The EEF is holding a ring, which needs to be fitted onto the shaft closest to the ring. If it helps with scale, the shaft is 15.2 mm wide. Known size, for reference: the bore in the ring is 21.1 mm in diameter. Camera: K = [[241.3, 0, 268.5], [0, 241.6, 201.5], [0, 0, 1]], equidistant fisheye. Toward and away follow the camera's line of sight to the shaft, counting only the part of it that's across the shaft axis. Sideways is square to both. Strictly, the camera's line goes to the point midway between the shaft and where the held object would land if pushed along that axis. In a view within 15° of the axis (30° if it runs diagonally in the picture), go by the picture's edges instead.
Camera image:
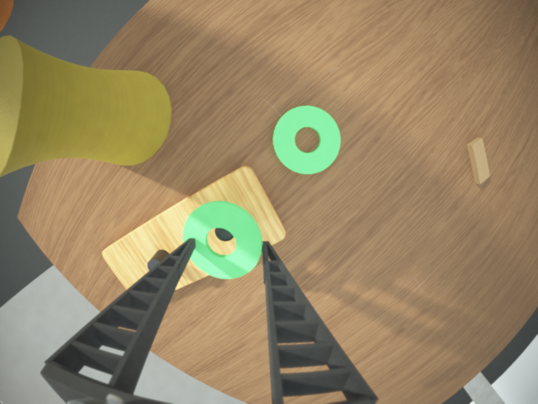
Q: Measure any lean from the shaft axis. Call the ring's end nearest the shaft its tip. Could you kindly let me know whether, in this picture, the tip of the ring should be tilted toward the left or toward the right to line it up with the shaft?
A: The tip should be tilted toward the left.
